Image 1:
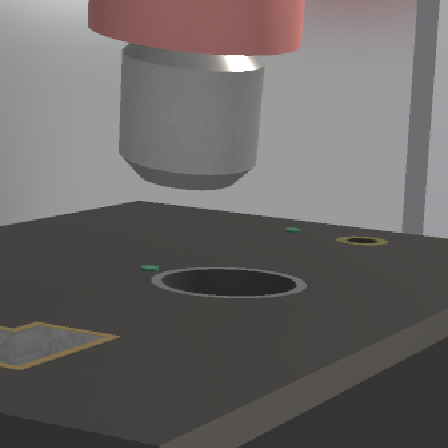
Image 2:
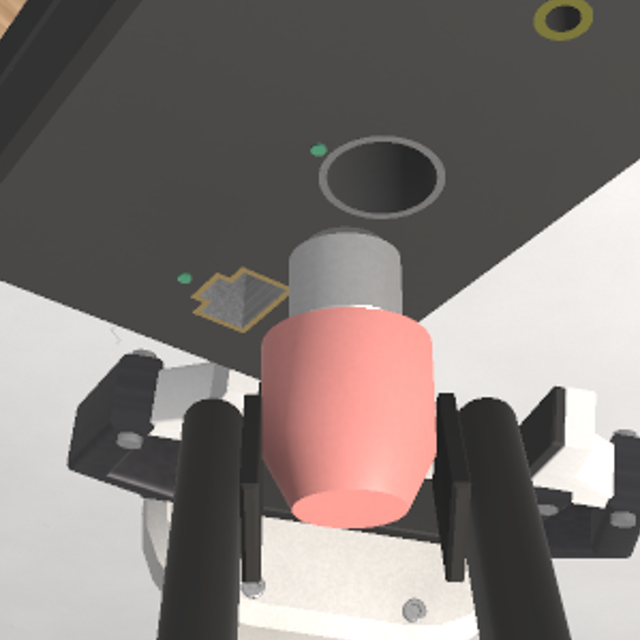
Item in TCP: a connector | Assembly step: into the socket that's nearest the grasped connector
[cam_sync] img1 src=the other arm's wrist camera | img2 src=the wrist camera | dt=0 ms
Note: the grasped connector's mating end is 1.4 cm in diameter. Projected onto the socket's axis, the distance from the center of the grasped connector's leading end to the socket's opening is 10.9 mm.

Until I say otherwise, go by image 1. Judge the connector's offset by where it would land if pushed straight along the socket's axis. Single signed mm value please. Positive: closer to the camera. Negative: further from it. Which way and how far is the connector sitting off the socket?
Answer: 0.9

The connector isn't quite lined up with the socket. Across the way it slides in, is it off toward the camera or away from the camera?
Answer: toward

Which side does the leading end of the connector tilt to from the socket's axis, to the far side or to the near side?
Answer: far side

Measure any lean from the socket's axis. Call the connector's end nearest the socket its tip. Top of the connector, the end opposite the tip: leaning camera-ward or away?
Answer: Camera-ward

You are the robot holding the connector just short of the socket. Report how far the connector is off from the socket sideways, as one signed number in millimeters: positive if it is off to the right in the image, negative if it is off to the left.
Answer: -4.6 mm

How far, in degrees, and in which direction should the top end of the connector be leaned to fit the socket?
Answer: 2.8° to the left
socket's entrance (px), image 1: [229, 282]
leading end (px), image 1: [186, 177]
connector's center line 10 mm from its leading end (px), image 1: [192, 76]
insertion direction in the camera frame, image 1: [-0.05, 0.93, 0.35]
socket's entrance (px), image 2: [381, 178]
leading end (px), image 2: [344, 246]
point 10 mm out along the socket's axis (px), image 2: [381, 239]
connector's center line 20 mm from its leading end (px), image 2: [347, 391]
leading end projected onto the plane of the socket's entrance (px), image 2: [345, 180]
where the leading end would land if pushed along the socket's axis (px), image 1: [185, 282]

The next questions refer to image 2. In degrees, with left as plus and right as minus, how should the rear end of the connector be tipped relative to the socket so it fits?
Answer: +2.2°

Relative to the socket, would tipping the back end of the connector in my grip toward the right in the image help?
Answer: No
